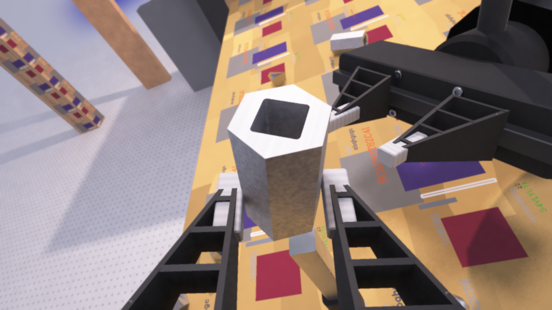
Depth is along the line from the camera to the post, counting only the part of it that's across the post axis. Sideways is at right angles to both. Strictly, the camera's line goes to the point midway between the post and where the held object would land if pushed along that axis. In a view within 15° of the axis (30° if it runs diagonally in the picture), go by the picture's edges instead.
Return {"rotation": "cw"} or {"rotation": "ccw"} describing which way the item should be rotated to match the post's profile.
{"rotation": "ccw"}
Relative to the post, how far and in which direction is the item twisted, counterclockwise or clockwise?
It's twisted 17° clockwise.
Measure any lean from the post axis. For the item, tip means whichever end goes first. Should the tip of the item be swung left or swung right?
It should be swung right.
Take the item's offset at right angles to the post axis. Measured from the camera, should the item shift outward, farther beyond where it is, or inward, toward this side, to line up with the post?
Outward
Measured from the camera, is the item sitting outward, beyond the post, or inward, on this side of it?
Inward
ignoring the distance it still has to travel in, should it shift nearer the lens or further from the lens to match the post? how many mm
further from the lens, 5.3 mm
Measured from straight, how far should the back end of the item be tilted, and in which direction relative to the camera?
13°, away from the camera
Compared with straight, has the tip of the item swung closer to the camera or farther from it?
farther
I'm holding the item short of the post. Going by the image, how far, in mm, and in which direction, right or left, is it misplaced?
1.8 mm, right
